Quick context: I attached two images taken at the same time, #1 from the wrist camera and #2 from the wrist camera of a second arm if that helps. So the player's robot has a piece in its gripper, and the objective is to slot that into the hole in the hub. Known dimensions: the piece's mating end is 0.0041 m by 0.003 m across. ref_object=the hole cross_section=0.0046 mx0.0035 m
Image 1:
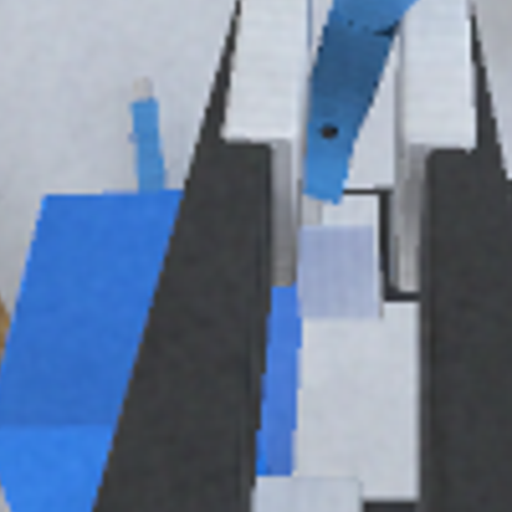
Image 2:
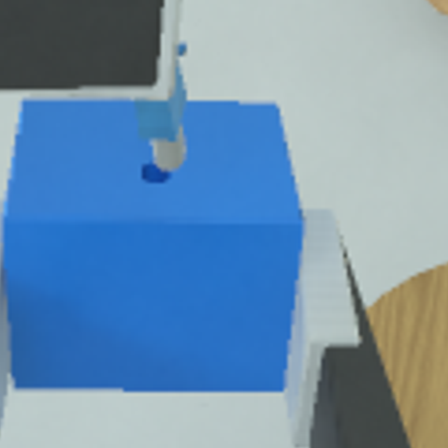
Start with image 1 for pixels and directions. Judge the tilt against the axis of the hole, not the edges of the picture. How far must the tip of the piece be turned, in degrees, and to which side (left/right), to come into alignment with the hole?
13 degrees, right
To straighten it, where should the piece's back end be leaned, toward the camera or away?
It should be leaned away from the camera.
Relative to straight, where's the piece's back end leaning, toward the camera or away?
It's leaning toward the camera.
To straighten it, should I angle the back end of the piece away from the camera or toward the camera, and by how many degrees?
Away from the camera, 13 degrees
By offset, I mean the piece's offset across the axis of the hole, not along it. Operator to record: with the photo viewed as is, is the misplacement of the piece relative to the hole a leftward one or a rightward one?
Rightward
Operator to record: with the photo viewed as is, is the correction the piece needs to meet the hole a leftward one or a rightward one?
Leftward
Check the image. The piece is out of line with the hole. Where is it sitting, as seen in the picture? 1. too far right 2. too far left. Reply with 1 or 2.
1
